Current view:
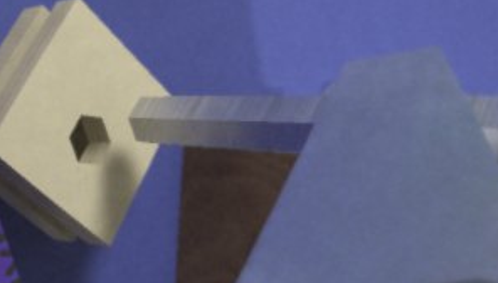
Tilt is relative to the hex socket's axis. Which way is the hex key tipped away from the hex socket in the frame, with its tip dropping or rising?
rising
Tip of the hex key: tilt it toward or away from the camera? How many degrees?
Toward, 8°
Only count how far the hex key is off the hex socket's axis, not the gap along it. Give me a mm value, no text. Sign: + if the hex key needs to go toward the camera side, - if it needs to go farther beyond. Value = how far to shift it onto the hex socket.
6.7
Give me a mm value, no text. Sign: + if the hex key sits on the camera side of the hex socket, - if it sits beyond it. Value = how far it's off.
-6.7
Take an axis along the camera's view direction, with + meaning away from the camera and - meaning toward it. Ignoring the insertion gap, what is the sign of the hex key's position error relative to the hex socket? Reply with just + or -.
+
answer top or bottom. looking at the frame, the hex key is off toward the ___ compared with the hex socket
top
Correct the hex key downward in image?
Yes
